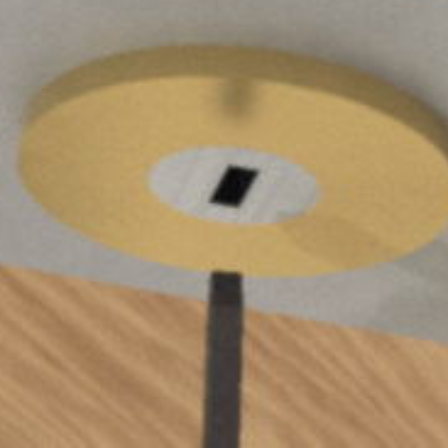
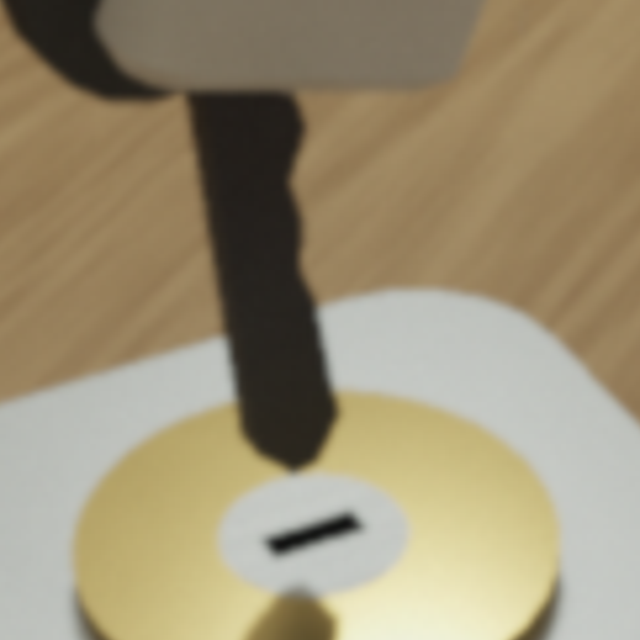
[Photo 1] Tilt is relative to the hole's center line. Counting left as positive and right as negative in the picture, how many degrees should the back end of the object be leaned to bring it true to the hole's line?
2°

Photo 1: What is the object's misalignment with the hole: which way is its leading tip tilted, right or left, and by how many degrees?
Left, 2 degrees

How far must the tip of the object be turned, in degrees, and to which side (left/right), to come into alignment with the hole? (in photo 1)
2 degrees, right

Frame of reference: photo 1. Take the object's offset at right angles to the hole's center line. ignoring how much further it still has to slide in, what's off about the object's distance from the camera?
it's too far

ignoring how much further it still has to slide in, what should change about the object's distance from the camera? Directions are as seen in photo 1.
make it closer

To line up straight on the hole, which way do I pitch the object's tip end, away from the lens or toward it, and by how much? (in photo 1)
Away from the lens, 6°
